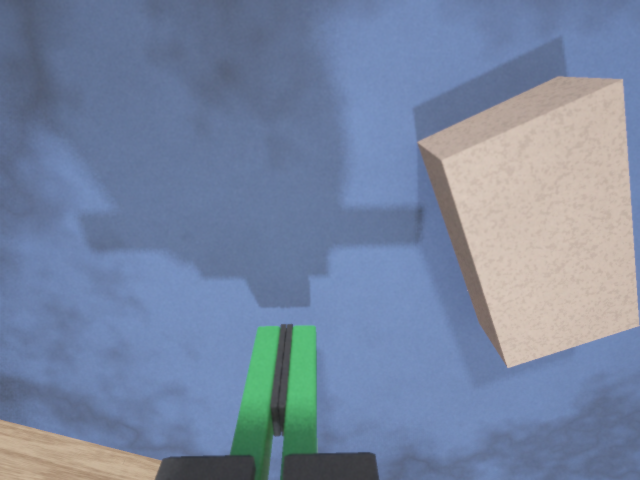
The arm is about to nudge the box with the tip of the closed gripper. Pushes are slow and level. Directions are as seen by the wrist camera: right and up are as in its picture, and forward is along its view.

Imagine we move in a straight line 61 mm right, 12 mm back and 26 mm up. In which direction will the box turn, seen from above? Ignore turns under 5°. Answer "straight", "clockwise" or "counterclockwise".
straight

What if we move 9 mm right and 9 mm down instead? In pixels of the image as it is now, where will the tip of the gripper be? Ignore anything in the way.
(318, 366)

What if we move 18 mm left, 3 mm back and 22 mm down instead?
(227, 414)

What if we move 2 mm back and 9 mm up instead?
(287, 311)

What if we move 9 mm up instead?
(287, 307)

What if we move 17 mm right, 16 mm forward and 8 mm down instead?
(339, 346)

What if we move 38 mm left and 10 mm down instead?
(163, 370)
